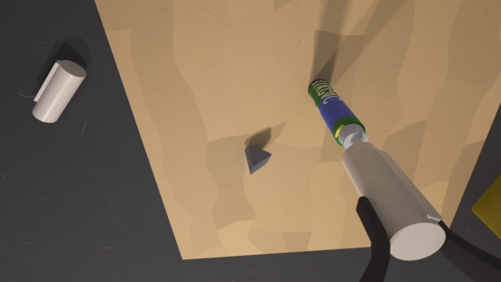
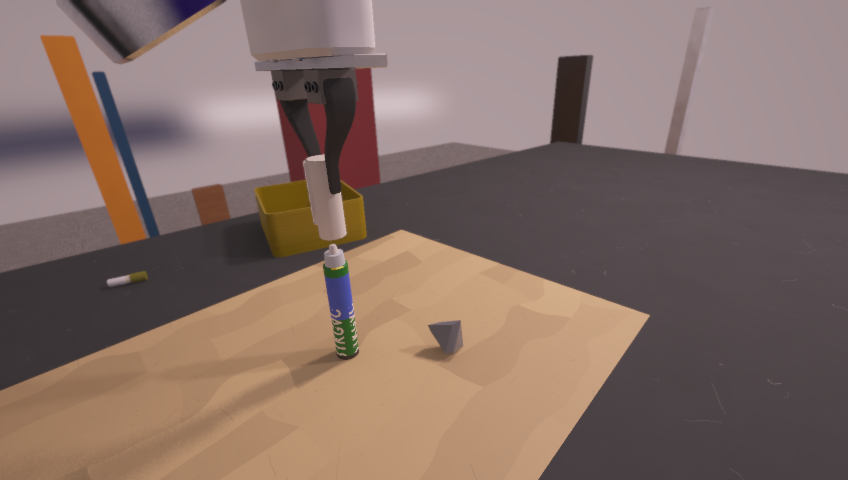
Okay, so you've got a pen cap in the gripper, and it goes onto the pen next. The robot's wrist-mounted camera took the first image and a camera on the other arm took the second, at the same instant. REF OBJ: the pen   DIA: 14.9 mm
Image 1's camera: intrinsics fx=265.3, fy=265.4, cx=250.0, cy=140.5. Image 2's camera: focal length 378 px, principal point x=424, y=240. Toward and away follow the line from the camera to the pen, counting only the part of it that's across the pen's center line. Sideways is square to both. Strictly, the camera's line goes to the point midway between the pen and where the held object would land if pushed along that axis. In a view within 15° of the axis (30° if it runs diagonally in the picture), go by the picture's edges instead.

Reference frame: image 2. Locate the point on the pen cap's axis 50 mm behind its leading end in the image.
x=322, y=164

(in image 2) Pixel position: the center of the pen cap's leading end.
x=333, y=234

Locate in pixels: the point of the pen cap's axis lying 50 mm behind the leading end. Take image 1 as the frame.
x=409, y=232

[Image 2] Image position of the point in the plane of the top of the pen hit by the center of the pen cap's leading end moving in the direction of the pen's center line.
x=334, y=246

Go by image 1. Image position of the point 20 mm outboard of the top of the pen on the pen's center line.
x=374, y=169

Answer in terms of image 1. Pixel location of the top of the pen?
x=359, y=147

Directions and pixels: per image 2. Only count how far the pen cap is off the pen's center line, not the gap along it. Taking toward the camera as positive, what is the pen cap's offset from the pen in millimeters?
2.8 mm

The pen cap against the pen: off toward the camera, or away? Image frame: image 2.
toward the camera

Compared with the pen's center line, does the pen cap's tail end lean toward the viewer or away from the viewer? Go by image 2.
toward

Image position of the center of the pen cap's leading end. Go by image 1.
x=359, y=156

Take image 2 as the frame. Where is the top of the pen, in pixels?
x=332, y=245

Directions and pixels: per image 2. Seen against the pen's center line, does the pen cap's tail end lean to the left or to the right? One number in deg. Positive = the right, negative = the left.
-1

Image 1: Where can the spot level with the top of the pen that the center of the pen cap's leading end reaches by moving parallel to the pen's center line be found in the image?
x=353, y=147

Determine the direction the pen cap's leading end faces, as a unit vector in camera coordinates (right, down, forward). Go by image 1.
[0.01, -0.48, 0.88]

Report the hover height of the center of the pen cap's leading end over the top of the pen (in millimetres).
9.1 mm
